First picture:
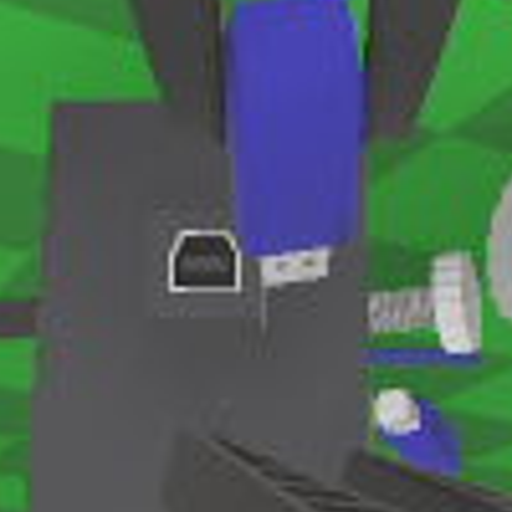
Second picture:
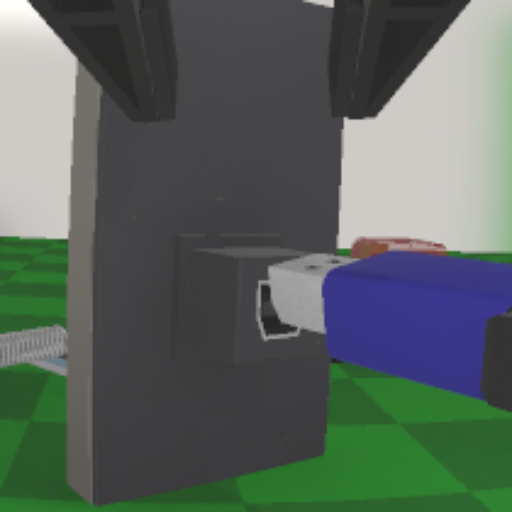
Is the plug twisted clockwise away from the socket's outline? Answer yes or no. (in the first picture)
No
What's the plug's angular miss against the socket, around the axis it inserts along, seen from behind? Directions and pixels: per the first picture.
10.5 degrees counterclockwise
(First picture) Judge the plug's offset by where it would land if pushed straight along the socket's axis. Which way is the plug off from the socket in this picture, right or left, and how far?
Right, 11.3 mm
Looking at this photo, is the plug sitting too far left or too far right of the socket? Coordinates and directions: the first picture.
It's sitting too far right.
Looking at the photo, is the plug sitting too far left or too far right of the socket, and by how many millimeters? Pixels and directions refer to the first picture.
Too far right, 11.3 mm
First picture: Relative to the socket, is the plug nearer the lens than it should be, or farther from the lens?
Nearer
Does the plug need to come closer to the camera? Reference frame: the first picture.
No.
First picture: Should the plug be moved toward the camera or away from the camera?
away from the camera
